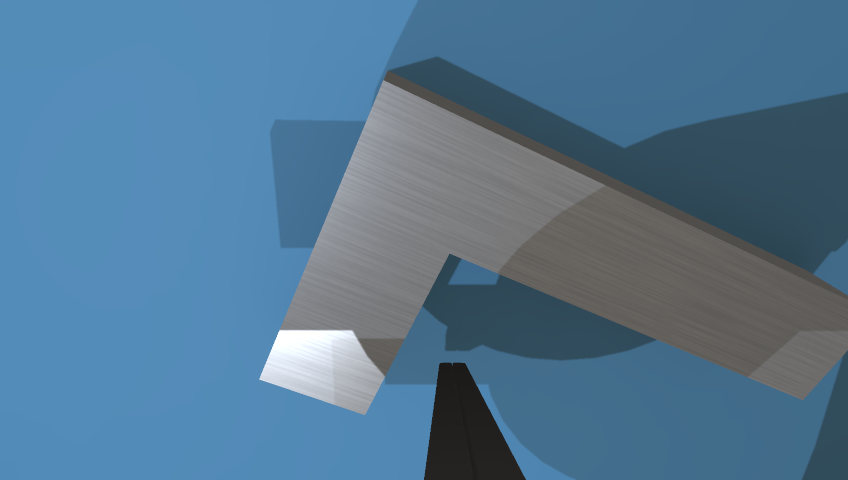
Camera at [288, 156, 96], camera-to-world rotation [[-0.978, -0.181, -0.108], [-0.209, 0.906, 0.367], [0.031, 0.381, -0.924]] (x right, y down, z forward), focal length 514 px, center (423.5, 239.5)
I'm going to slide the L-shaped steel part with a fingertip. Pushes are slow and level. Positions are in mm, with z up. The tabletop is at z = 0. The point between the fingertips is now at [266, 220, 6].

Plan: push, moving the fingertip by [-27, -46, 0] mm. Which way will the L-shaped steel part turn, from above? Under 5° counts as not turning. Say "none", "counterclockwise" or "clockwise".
counterclockwise

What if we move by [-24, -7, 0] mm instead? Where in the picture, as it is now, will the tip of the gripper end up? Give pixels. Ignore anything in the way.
[569, 360]

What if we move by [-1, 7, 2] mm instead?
[448, 402]

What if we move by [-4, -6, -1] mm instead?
[478, 346]
